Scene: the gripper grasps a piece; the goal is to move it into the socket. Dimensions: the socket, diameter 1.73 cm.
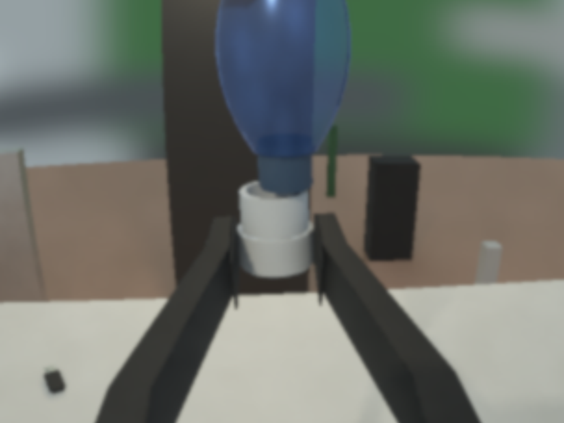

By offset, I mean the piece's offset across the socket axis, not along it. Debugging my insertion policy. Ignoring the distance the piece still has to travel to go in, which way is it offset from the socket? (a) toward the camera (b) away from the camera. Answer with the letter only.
a
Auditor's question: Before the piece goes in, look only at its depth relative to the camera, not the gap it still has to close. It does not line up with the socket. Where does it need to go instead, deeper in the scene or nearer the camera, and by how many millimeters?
Deeper in the scene, 5.0 mm
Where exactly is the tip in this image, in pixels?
(286, 186)
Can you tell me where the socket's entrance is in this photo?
(273, 189)
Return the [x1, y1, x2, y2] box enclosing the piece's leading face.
[260, 178, 311, 194]
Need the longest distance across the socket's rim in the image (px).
57 px
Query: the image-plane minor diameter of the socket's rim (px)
17 px
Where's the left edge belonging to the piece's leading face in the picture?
(260, 187)
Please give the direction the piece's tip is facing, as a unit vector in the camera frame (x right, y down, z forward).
[0.00, 0.91, 0.41]
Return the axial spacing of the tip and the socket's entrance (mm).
2.3 mm
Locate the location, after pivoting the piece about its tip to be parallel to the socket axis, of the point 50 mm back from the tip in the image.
(282, 13)
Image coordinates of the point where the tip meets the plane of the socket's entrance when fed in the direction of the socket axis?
(286, 193)
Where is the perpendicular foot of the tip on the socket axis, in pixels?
(273, 181)
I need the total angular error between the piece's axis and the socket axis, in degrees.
0 deg
